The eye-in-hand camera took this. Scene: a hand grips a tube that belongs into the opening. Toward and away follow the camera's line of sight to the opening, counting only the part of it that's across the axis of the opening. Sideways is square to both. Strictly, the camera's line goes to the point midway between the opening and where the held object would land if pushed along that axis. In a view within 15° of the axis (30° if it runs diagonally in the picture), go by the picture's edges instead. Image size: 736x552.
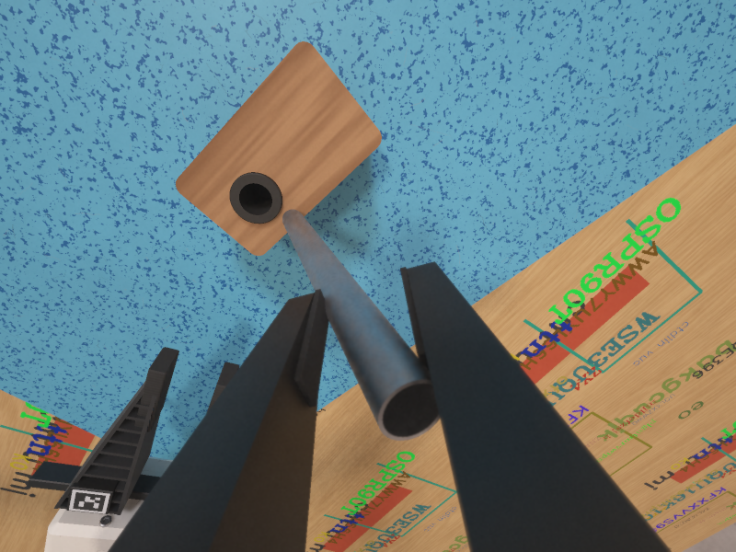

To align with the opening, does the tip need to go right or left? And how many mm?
left, 16.8 mm
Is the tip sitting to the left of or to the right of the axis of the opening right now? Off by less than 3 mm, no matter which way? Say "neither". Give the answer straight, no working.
right
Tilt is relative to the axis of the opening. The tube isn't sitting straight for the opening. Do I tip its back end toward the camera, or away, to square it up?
Away
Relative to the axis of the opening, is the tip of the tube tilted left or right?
left
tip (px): (292, 219)
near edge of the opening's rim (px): (262, 185)
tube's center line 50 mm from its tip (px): (313, 253)
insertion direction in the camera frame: [-0.10, -0.46, 0.88]
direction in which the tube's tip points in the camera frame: [-0.31, -0.35, 0.88]
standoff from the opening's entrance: 3.4 mm
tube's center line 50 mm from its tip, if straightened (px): (276, 271)
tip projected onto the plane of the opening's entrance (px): (293, 217)
